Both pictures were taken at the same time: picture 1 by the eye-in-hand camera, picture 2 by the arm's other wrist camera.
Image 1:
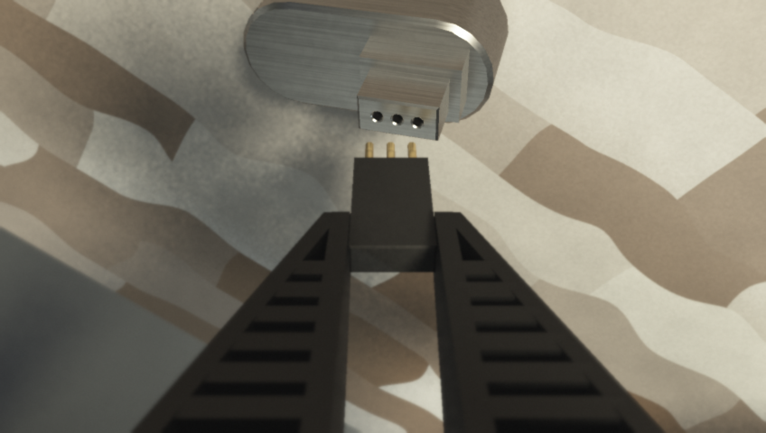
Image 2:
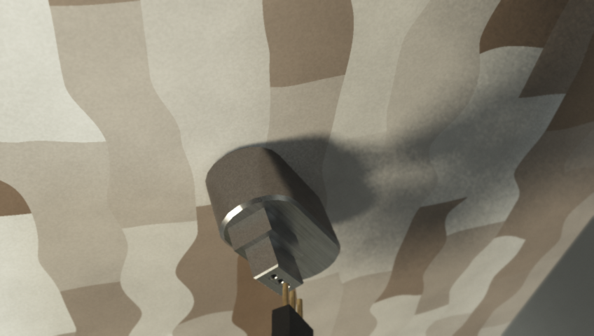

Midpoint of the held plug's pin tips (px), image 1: [390, 145]
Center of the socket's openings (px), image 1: [397, 119]
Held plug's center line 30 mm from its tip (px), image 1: [392, 255]
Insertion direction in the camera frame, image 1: [0.27, -0.69, 0.68]
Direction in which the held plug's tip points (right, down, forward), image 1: [0.00, -0.57, 0.82]
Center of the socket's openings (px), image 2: [279, 281]
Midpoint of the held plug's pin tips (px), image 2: [292, 292]
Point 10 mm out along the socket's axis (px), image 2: [292, 317]
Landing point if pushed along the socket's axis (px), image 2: [287, 277]
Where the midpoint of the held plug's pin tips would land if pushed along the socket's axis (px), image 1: [397, 130]

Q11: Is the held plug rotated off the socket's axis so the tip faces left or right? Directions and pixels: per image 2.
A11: Right

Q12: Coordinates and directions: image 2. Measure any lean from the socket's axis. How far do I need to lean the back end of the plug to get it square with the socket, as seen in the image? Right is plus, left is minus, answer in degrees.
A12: 15°

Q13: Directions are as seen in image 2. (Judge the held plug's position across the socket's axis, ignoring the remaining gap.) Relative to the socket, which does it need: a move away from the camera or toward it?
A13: away

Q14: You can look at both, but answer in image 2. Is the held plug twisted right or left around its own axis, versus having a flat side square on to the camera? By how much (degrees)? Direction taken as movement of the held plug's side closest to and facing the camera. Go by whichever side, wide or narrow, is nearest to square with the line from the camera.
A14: Left, 29°

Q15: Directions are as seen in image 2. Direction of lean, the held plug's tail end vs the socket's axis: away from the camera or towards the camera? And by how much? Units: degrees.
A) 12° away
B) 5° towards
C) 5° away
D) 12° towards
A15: D

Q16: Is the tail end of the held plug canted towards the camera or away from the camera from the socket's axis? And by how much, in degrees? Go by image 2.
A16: Towards, 12°

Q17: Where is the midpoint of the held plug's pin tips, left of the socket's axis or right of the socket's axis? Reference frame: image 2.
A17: Right

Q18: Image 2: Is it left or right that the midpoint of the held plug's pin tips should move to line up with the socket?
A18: Left

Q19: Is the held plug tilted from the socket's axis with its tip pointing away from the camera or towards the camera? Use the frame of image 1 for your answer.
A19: Away
